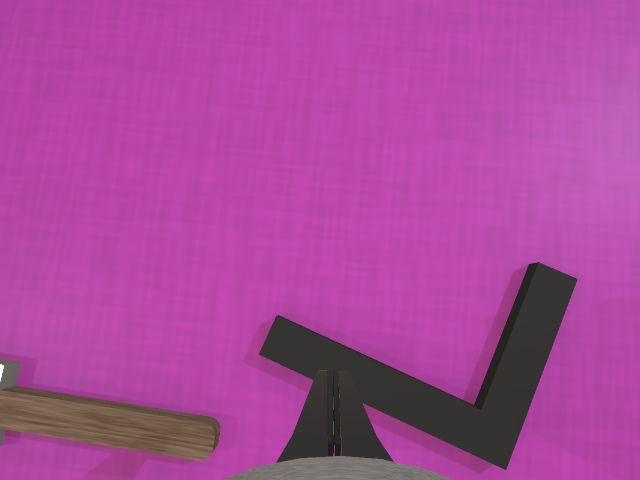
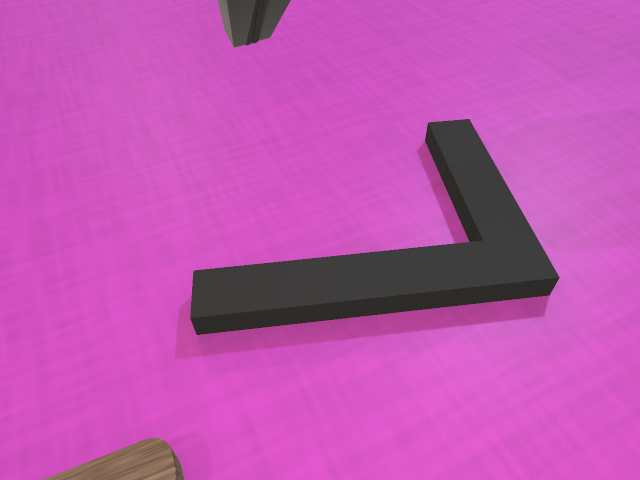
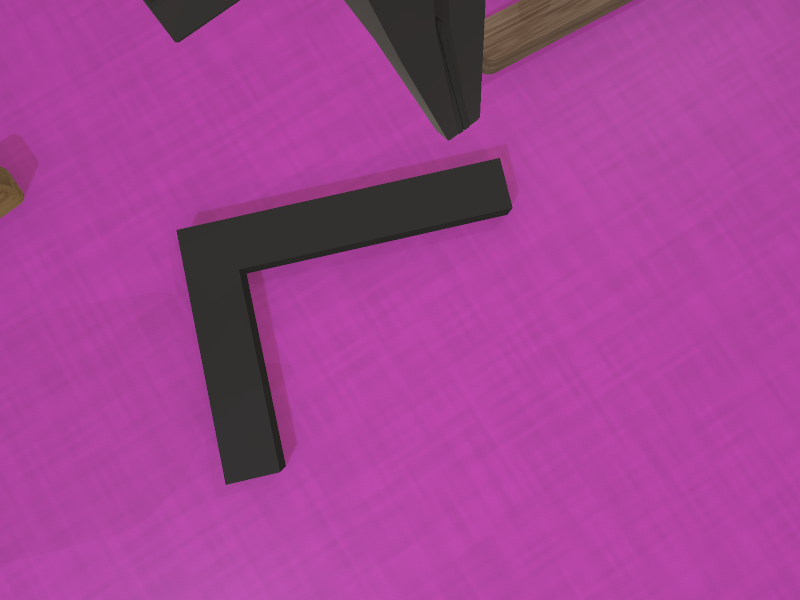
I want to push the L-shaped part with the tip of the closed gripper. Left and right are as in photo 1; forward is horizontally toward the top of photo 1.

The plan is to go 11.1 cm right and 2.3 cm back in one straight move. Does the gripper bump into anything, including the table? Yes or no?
No
